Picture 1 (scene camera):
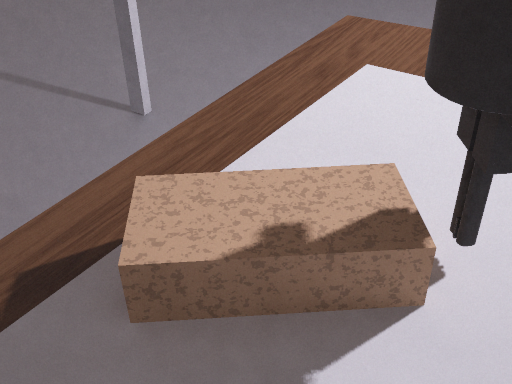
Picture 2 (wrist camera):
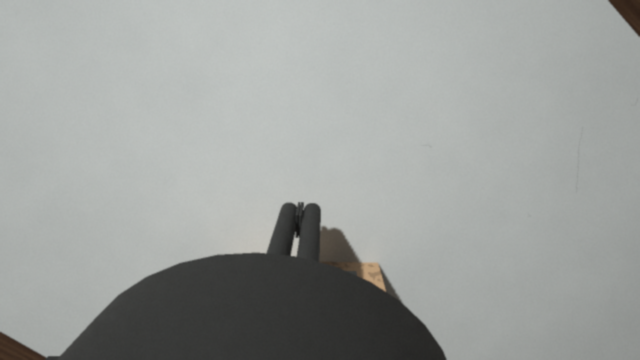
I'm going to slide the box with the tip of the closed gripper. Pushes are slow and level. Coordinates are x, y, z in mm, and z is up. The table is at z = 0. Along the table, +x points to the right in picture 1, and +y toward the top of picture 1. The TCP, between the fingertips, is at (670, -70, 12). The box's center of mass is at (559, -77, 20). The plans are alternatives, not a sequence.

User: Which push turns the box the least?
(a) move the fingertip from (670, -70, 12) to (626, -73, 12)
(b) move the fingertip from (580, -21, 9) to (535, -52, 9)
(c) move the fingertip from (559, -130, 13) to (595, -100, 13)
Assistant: (a)
